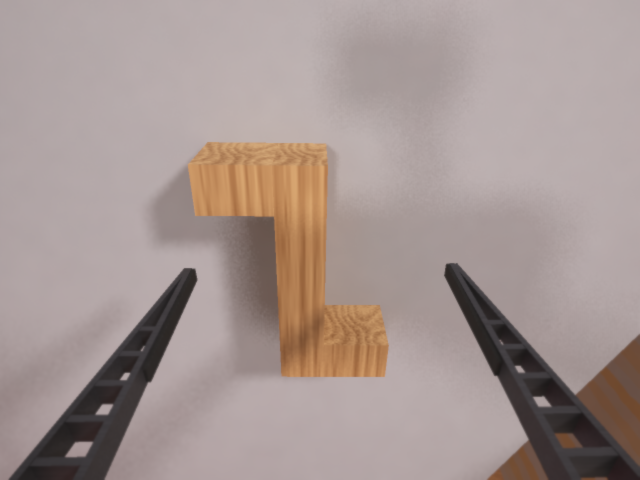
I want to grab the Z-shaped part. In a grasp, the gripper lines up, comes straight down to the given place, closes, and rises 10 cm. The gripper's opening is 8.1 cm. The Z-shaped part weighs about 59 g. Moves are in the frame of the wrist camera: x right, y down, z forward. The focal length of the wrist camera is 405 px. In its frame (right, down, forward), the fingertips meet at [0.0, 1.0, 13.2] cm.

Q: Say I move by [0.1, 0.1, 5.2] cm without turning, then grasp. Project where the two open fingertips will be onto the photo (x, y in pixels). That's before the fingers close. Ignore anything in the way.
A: [233, 266] and [411, 263]

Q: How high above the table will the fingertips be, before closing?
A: 1.2 cm

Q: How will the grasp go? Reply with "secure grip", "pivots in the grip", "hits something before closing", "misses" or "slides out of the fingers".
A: secure grip

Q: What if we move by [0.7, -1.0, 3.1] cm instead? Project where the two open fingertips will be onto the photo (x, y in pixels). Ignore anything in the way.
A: [237, 242] and [437, 238]

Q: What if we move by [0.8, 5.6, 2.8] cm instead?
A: [239, 410] and [444, 406]

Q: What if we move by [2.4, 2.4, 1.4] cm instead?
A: [273, 337] and [498, 333]
